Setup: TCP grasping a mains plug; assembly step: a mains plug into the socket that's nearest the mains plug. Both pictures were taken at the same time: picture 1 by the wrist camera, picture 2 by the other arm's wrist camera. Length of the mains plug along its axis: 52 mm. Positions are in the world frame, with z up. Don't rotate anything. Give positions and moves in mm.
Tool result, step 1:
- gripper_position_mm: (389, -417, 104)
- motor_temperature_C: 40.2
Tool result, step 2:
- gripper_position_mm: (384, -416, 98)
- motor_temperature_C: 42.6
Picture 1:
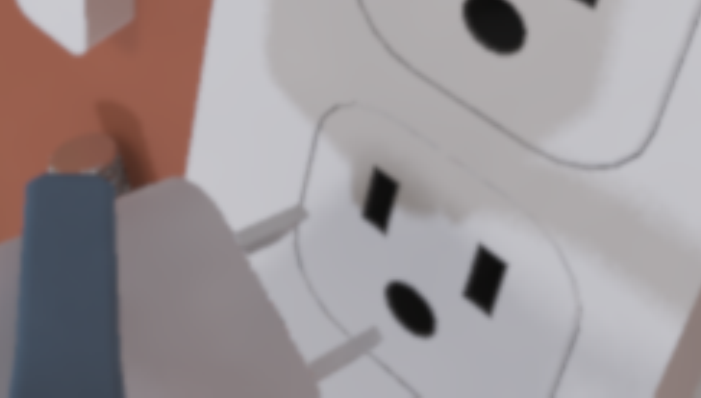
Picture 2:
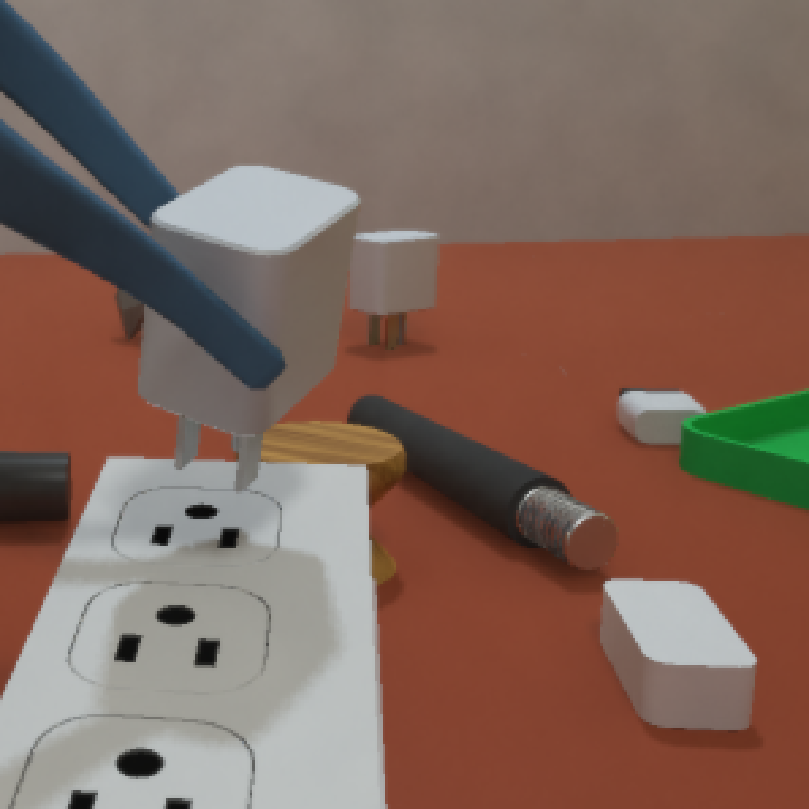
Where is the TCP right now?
(384, -416, 98)
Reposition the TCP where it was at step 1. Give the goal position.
(389, -417, 104)
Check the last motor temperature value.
42.6 C
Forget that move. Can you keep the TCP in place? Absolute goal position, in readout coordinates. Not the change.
(384, -416, 98)
